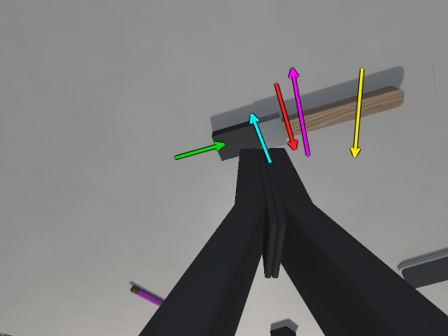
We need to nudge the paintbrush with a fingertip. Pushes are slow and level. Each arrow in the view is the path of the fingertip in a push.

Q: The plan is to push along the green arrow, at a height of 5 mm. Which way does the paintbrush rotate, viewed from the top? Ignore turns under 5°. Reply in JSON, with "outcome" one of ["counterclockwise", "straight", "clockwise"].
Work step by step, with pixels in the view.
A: The push goes from [175, 157] to [223, 144].
In the view, it goes mostly right.
The center of mass is at [291, 125].
The push's line passes through the center of mass.
Pushing right, through the center of mass, slides it with almost no turn.
Answer: {"outcome": "straight"}
